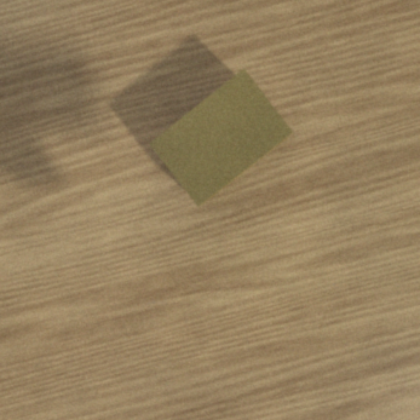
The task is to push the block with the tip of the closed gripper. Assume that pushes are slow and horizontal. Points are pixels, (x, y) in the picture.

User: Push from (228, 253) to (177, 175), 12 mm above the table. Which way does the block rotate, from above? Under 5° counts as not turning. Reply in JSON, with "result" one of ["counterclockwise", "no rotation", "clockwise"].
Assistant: {"result": "clockwise"}
